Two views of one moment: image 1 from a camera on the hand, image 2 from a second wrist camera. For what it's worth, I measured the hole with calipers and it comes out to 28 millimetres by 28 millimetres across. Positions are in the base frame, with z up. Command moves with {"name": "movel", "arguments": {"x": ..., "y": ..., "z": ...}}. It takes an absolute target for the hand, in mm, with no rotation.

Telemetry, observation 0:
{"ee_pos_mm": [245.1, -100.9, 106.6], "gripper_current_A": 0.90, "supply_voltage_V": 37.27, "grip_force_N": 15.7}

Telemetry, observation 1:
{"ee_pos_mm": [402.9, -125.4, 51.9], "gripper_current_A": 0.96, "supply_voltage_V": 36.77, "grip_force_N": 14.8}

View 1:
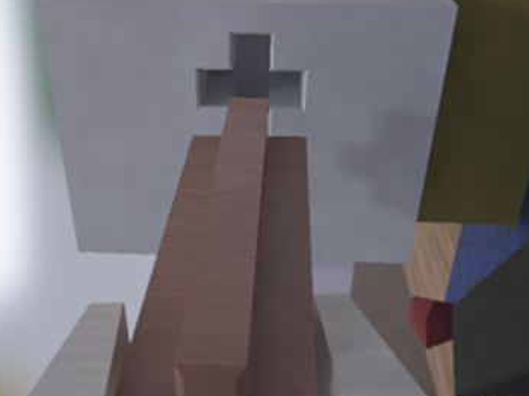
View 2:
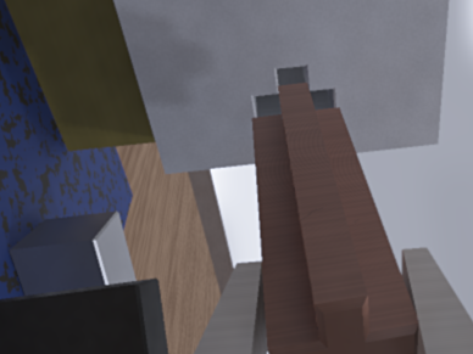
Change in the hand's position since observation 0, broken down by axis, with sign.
[157.8, -24.5, -54.7]
